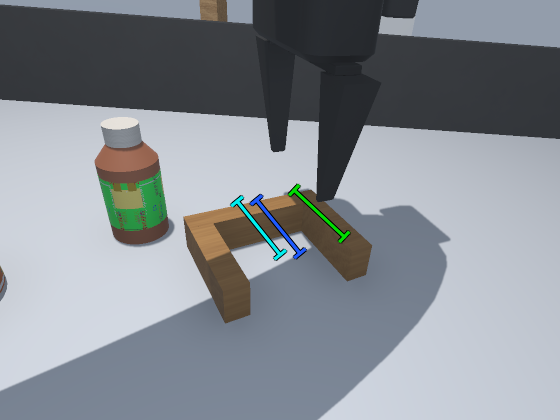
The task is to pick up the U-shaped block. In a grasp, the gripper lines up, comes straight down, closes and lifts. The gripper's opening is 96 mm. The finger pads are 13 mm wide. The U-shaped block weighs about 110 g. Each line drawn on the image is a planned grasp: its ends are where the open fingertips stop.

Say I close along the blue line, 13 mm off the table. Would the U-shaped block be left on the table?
No.
